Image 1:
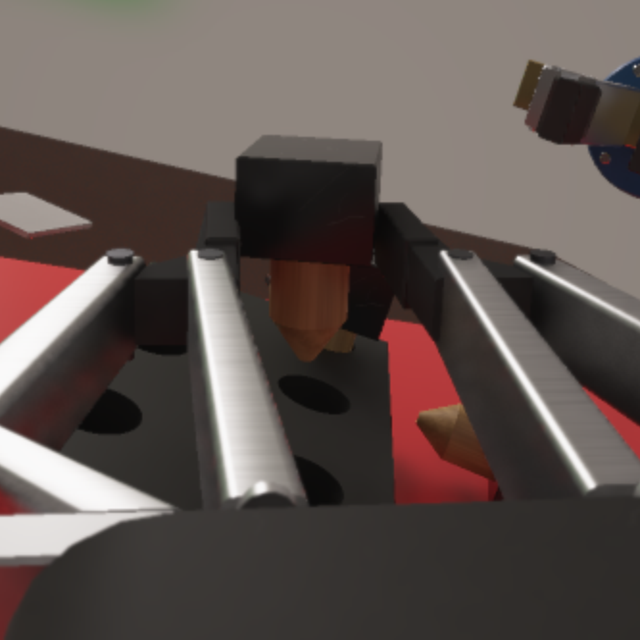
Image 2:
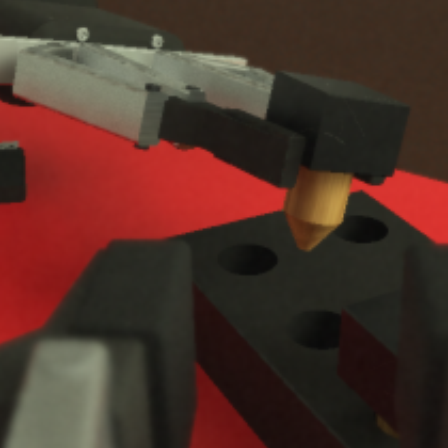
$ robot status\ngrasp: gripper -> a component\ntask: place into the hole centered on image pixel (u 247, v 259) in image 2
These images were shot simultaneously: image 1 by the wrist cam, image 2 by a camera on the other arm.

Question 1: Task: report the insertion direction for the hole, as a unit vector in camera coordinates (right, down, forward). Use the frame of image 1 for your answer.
[-0.30, 0.94, 0.15]

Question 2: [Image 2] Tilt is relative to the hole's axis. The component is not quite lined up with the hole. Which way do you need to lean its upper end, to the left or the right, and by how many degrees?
To the left, 10.6°

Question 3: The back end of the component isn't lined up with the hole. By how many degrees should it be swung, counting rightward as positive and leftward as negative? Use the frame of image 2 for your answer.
-10.6°

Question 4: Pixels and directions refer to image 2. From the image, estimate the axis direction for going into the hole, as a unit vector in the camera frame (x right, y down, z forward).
[-0.04, 0.90, 0.43]

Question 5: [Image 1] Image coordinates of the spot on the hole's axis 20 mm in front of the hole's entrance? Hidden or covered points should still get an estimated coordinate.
(328, 390)

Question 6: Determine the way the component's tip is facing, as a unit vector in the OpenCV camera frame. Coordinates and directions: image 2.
[-0.22, 0.95, 0.22]

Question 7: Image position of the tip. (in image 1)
(306, 357)

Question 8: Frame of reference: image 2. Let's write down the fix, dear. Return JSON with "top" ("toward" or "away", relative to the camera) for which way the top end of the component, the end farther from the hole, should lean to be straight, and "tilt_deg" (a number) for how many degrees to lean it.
{"top": "toward", "tilt_deg": 12.1}

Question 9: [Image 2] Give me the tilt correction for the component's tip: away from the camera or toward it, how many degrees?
Away from the camera, 12.1°

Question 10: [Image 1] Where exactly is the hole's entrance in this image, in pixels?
(297, 480)

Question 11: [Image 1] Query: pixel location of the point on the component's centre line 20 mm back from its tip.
(309, 274)

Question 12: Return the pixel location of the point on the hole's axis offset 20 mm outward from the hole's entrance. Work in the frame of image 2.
(248, 203)

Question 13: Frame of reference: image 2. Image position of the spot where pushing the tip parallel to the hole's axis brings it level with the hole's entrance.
(302, 292)

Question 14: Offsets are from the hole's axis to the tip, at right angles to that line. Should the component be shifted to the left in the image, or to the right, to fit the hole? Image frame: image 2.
It should be shifted to the left.

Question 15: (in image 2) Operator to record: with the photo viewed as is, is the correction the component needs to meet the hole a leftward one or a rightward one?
Leftward

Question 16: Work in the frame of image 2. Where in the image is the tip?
(304, 248)

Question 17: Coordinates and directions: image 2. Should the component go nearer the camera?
No

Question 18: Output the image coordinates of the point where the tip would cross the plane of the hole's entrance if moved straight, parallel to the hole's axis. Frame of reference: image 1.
(285, 418)

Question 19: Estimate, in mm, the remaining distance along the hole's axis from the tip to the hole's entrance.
15.5 mm
